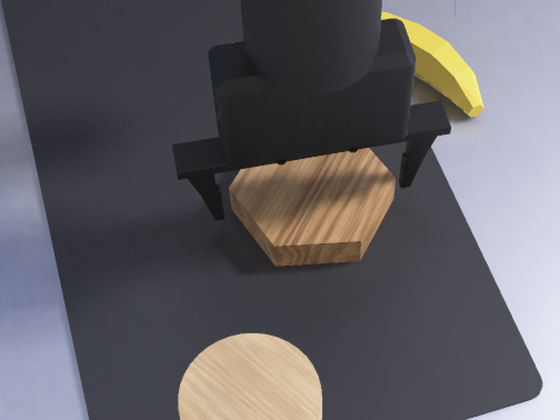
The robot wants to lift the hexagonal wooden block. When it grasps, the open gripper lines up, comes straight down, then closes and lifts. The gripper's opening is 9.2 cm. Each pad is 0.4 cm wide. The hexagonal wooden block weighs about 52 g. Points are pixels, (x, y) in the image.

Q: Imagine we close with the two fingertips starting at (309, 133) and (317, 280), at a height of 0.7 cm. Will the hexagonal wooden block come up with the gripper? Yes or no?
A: Yes
